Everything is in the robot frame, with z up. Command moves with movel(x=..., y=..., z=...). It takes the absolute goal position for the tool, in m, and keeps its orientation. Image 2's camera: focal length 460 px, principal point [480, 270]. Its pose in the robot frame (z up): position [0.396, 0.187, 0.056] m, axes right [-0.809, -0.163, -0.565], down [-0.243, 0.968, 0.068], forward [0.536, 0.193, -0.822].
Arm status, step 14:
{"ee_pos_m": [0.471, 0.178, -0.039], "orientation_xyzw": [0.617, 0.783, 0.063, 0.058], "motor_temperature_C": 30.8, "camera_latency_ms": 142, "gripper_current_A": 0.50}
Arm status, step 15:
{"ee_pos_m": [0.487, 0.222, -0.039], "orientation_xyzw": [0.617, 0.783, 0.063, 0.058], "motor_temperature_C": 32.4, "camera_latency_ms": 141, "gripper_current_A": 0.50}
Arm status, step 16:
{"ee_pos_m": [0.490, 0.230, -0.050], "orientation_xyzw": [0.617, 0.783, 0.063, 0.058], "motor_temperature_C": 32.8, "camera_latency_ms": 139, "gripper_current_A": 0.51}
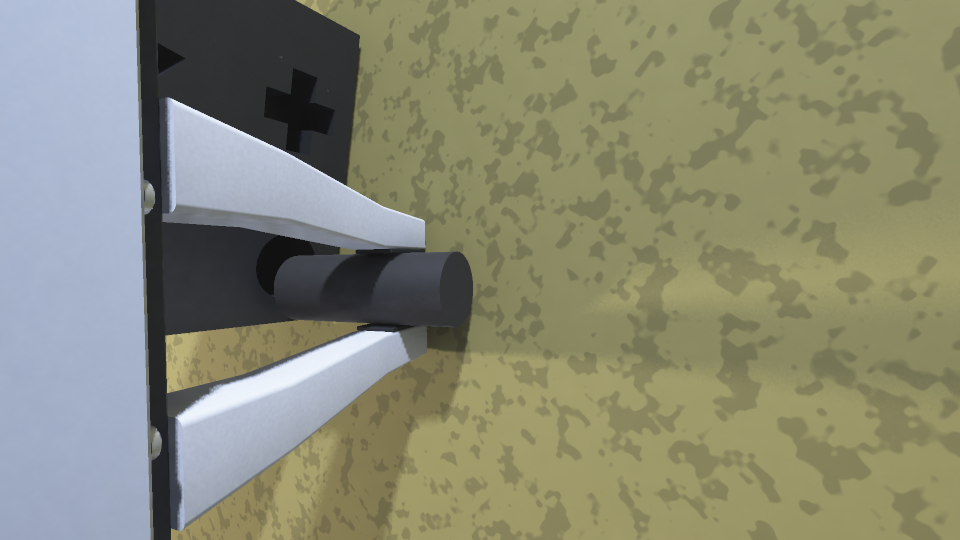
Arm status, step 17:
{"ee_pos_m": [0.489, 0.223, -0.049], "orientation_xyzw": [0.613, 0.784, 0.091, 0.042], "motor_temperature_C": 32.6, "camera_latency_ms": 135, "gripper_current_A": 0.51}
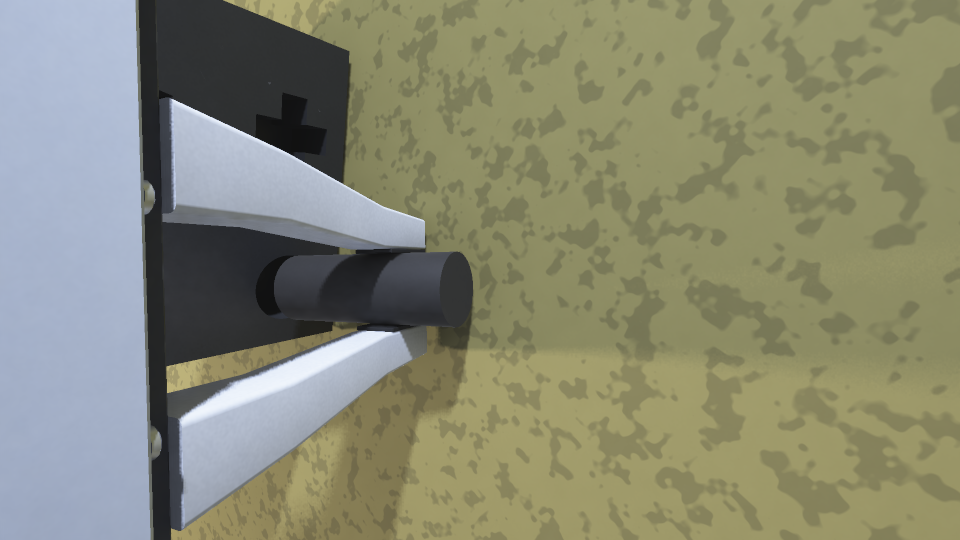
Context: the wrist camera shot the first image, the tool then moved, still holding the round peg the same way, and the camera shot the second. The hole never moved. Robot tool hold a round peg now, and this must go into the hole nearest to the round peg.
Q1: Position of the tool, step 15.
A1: [0.487, 0.222, -0.039]
